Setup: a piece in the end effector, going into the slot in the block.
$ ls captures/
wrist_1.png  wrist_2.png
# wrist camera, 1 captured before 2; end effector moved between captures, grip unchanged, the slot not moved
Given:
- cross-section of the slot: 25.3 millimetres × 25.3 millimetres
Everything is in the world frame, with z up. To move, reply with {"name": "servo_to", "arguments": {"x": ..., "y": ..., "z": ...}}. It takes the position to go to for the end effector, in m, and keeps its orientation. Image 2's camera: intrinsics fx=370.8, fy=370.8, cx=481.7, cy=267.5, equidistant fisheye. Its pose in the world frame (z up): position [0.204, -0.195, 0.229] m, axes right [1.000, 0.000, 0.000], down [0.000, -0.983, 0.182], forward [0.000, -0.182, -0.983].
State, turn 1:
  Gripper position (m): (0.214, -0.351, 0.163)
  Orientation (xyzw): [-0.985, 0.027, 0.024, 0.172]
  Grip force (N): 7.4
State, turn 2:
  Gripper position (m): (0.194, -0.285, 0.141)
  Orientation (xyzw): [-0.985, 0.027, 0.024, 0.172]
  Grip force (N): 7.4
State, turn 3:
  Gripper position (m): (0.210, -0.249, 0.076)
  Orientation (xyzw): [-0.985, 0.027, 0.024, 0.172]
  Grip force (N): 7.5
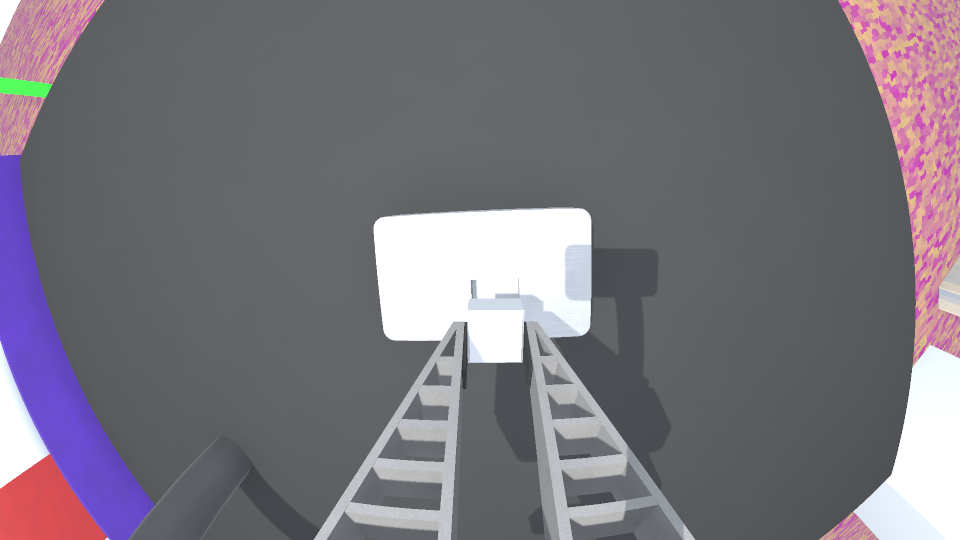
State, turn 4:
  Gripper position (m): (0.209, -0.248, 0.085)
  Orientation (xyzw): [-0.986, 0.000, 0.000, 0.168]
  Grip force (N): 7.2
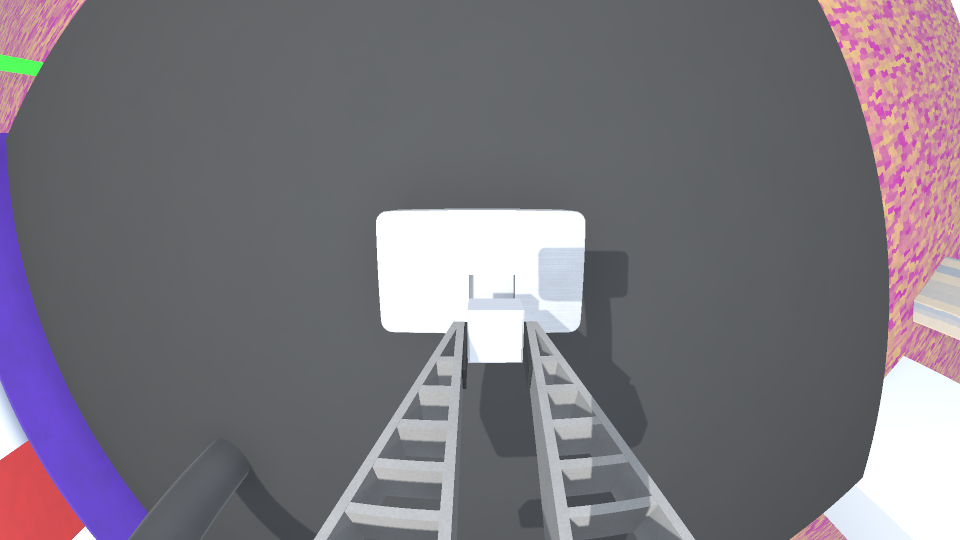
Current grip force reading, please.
7.2 N

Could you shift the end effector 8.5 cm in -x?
{"name": "servo_to", "arguments": {"x": 0.124, "y": -0.248, "z": 0.085}}
